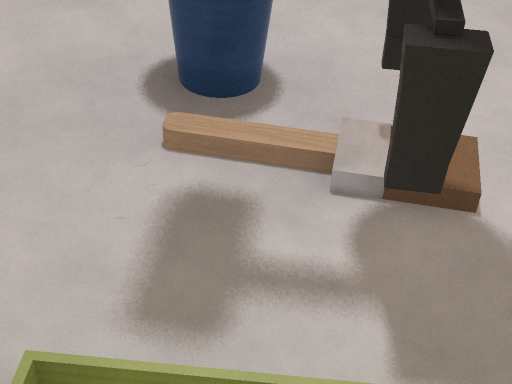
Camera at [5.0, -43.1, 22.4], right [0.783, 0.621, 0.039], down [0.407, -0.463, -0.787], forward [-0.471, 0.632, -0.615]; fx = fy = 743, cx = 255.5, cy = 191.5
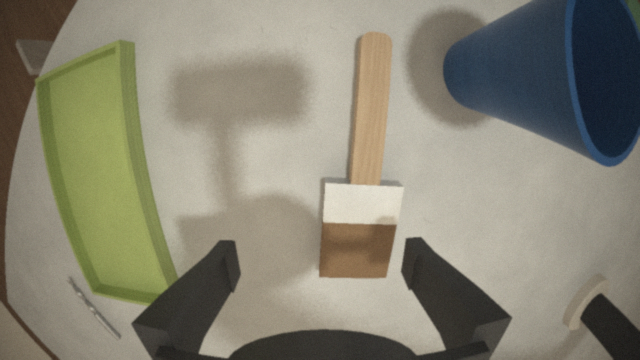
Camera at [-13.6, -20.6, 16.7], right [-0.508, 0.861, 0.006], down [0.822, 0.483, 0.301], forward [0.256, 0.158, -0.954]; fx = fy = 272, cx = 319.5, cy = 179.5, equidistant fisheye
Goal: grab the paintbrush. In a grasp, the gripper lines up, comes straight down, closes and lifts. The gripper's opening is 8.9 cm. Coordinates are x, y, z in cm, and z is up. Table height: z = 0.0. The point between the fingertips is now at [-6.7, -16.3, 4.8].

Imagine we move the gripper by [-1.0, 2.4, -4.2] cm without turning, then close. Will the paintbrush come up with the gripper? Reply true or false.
true

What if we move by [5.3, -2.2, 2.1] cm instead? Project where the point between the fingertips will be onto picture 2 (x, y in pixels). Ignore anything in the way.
[237, 328]

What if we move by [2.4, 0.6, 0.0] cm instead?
[307, 292]

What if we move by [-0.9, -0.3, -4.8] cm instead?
[322, 207]

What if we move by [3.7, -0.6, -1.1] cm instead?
[281, 286]

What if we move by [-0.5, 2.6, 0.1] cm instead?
[367, 272]

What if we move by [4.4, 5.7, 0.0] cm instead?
[360, 338]
